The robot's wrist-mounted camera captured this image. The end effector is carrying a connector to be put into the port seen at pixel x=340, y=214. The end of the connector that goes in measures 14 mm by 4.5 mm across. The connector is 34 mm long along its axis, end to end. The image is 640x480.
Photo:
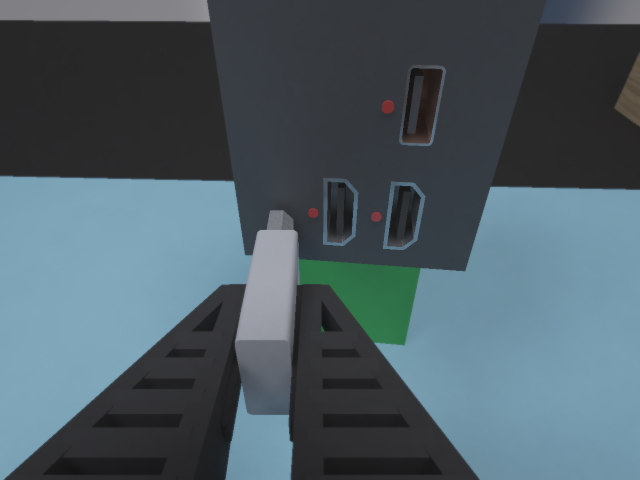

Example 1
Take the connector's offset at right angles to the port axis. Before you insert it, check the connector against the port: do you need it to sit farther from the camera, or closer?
Closer

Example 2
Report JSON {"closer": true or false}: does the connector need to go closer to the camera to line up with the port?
{"closer": true}

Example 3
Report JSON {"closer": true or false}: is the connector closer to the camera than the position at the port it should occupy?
{"closer": false}

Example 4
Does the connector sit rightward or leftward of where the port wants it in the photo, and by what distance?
Leftward, 10.3 mm

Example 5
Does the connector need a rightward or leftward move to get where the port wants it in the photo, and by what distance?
Rightward, 10.3 mm

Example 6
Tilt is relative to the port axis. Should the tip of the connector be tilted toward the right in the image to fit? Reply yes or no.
yes

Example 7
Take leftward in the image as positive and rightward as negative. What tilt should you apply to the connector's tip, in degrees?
-6°

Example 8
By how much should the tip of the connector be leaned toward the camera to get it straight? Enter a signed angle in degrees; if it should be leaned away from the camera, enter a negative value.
4°
